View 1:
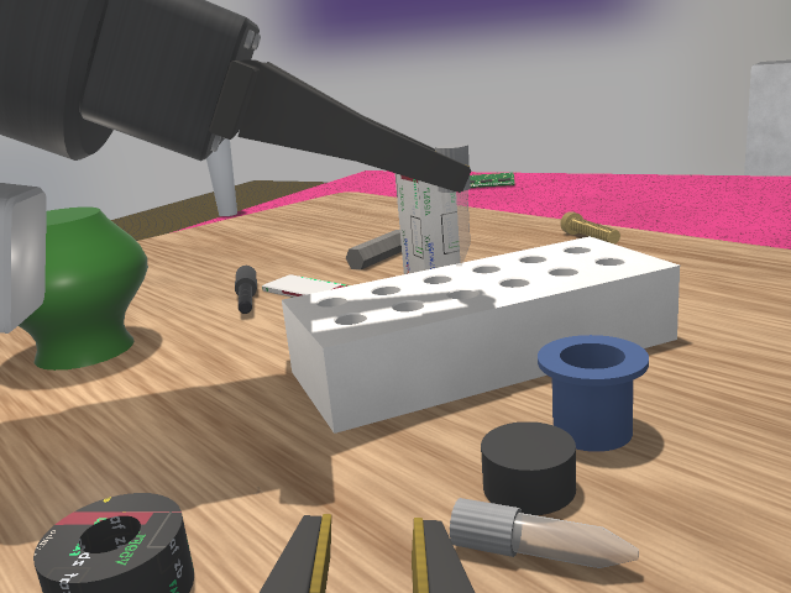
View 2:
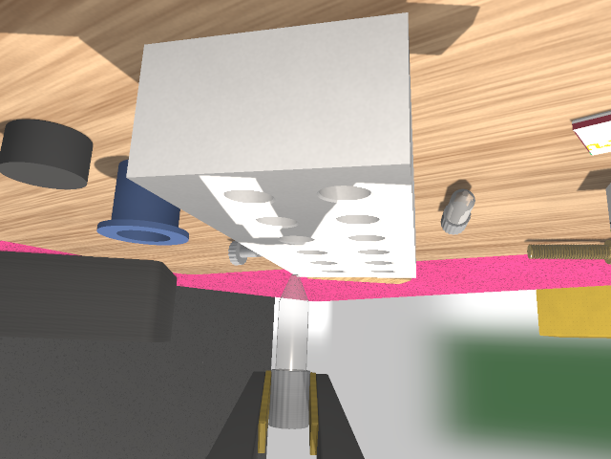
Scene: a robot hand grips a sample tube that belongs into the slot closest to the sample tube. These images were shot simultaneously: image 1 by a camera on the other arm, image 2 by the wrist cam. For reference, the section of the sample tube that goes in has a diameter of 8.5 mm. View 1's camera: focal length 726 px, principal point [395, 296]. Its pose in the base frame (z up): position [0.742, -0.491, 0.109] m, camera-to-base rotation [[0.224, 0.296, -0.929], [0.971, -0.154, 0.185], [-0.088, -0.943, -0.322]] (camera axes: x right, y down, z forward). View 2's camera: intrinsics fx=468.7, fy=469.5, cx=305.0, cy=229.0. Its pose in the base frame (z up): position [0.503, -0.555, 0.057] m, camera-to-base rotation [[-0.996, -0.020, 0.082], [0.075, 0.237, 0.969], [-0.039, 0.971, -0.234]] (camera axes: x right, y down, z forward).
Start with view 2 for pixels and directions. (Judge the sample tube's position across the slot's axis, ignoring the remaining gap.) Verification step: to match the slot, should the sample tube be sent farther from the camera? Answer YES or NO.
YES
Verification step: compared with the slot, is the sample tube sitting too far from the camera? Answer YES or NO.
NO
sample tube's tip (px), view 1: [459, 265]
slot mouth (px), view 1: [462, 293]
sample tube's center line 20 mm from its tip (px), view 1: [455, 207]
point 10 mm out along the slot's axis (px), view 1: [461, 265]
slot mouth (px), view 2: [296, 240]
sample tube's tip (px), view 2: [295, 274]
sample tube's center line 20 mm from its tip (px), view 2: [291, 347]
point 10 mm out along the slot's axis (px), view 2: [295, 274]
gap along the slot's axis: 10.2 mm
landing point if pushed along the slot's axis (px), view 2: [296, 239]
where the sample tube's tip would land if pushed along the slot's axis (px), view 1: [460, 294]
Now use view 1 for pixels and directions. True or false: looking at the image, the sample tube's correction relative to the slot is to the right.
True
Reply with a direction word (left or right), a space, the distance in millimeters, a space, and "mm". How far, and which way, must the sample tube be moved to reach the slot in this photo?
right 0.7 mm
